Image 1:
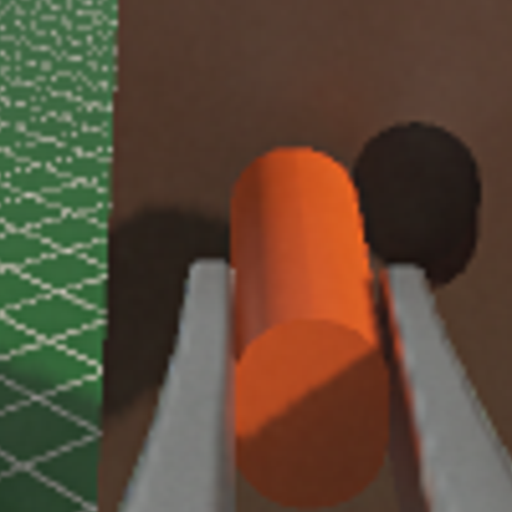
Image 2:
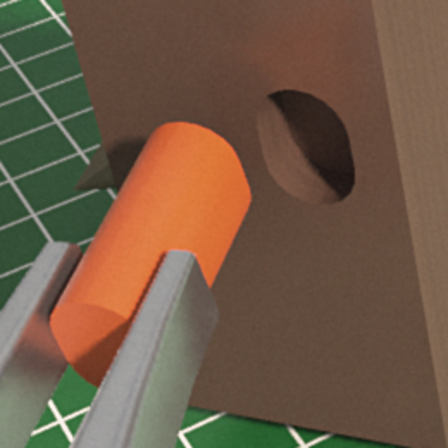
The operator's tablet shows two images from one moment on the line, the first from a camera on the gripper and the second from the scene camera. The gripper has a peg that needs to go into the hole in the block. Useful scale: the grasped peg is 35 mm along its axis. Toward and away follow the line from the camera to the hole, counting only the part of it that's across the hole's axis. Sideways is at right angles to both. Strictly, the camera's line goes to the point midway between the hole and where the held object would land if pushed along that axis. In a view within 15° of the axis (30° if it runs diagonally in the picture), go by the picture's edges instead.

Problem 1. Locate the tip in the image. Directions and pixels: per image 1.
[292, 228]

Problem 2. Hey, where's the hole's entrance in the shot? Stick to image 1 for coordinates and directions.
[414, 207]

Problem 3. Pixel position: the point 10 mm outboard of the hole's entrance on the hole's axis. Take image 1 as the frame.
[419, 237]

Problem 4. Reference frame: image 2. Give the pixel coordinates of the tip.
[199, 172]

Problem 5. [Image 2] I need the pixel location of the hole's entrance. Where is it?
[305, 148]

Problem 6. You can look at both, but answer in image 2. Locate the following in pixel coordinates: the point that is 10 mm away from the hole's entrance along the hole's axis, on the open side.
[276, 187]

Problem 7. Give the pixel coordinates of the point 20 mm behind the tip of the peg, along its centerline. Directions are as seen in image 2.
[149, 271]

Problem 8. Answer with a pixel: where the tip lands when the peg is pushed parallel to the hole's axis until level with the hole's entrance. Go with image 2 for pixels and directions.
[223, 143]

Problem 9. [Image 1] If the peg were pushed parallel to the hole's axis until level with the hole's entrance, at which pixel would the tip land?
[295, 206]

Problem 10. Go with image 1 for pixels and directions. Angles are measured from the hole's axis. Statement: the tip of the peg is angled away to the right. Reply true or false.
false

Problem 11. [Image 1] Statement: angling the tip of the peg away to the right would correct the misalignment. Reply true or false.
true

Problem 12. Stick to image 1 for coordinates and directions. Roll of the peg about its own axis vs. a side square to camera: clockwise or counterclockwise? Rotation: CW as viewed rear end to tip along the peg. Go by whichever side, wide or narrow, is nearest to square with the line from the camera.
clockwise

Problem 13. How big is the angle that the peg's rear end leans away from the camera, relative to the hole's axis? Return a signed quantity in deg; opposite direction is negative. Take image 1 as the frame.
9

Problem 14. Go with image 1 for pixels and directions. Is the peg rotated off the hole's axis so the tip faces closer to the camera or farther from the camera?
closer

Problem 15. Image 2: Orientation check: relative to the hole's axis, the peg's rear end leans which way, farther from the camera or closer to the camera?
farther

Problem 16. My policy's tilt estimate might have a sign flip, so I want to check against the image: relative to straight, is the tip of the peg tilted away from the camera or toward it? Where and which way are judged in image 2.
The tip is tilted toward the camera.
